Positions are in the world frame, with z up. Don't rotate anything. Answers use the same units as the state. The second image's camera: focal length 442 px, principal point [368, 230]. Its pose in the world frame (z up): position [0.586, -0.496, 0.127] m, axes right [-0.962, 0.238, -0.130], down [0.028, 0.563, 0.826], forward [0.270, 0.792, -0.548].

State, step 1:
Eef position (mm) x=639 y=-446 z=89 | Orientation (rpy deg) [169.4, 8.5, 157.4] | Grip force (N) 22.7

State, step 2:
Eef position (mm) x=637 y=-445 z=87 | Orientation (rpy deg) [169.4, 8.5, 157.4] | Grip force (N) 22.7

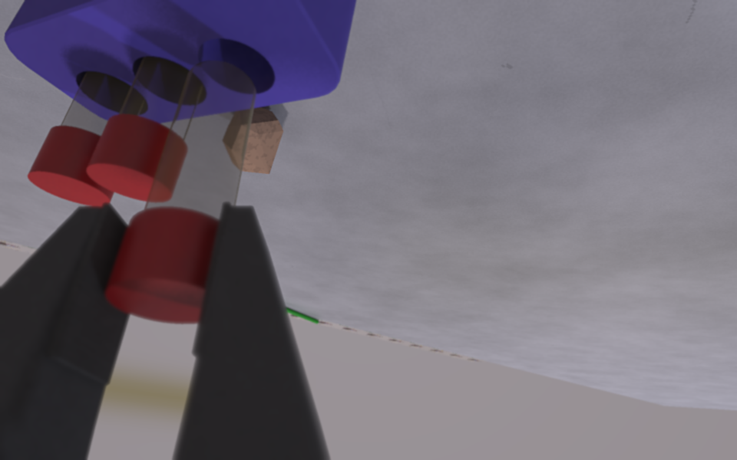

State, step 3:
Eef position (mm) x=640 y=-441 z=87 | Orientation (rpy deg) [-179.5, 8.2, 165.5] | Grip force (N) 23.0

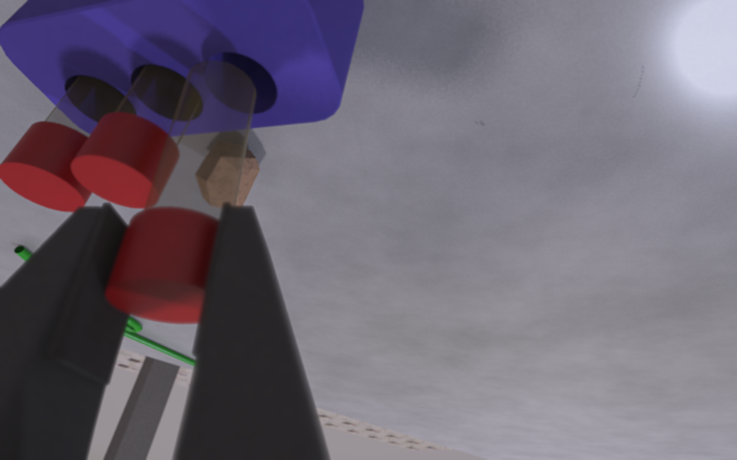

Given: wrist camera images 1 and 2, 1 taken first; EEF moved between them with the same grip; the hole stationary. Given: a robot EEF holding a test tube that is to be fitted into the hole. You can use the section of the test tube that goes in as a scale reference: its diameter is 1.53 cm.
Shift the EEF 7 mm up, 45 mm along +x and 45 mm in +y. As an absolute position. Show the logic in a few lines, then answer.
Now at x=640 y=-441 z=87
Move by x=45 y=45 z=7
x: 640 + 45 = 685
y: -441 + 45 = -396
z: 87 + 7 = 94
Final answer: x=685 y=-396 z=94

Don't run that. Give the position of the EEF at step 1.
x=639 y=-446 z=89

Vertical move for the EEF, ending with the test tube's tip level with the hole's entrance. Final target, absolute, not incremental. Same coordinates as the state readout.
x=640 y=-441 z=81
